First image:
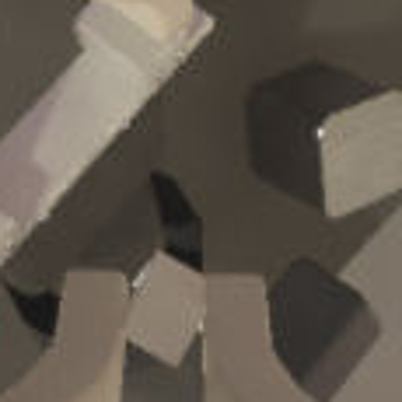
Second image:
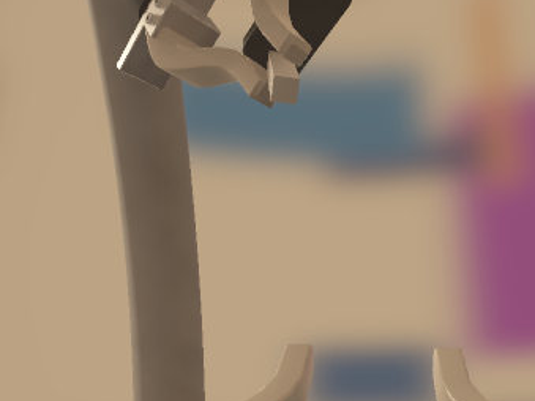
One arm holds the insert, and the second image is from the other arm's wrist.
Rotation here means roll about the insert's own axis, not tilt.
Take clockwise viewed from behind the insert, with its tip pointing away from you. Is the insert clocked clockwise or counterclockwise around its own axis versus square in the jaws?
clockwise
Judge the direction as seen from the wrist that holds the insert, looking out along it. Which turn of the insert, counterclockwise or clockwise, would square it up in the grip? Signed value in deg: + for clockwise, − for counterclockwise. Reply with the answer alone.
-28
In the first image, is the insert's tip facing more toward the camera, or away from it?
away
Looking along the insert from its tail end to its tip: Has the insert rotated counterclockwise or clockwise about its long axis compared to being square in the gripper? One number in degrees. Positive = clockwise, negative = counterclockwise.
28
